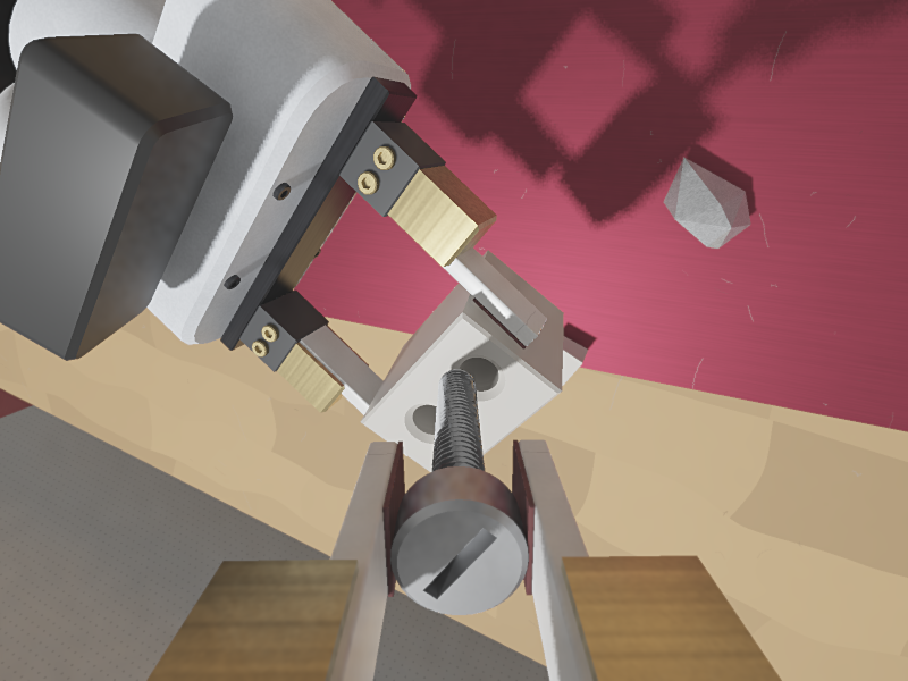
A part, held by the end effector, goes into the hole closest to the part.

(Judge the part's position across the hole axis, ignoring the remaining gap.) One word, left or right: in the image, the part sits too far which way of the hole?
left

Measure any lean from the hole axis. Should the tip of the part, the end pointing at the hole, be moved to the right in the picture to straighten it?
Yes

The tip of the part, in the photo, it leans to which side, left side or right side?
left

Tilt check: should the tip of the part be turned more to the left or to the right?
right

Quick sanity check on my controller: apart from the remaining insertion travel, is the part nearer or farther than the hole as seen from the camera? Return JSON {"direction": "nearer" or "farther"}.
{"direction": "farther"}

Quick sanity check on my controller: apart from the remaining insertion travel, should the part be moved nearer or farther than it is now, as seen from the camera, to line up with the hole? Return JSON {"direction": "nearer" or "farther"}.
{"direction": "nearer"}

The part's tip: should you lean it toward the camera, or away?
toward

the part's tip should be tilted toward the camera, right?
yes
